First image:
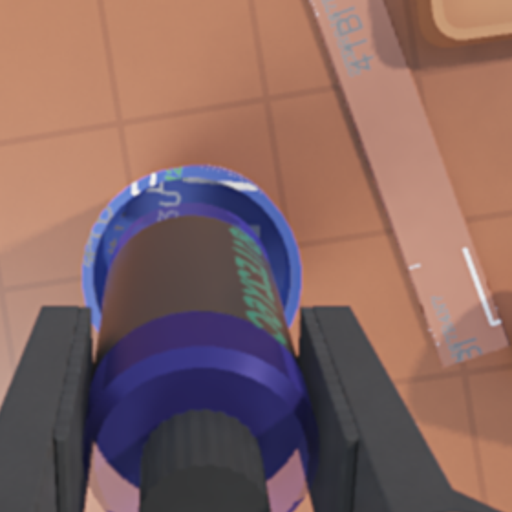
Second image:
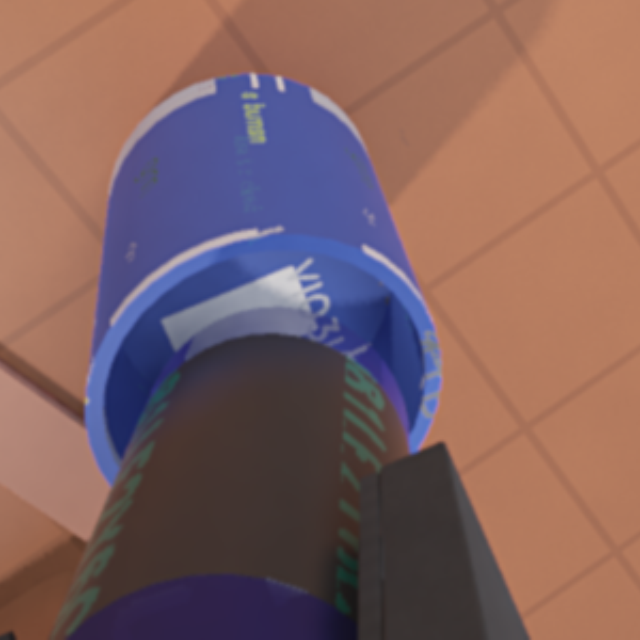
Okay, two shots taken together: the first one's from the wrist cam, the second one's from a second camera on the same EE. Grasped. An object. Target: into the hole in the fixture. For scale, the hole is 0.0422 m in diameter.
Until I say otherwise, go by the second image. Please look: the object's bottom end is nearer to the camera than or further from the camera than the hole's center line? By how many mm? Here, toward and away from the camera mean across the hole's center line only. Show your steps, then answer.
Leading end at (277,431), hole at (269,395)
Gap along the axis ≈ 5.3 mm
Pushed straight in, it lands at (273,401)
Its miss has a component of 6.4 px further from the camera
Scale that way ≈ 6.55 px/mm
Offset = 6.4 / 6.55 = 1.0 mm
Final answer: Further, 1.0 mm

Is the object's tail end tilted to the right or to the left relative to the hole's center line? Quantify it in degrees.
Left, 9°

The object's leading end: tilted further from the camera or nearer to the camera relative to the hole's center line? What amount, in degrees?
Further, 14°
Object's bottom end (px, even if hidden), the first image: (188,275)
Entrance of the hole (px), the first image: (190,277)
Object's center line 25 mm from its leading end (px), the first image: (192,332)
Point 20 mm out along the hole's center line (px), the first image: (185,291)
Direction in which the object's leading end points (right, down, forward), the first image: [0.00, -0.30, 0.95]
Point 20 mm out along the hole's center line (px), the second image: (285,522)
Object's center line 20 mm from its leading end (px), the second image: (261,534)
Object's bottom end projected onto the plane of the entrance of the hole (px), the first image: (190,272)

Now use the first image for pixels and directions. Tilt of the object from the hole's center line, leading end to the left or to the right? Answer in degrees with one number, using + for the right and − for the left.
-4

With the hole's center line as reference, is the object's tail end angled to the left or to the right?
Right
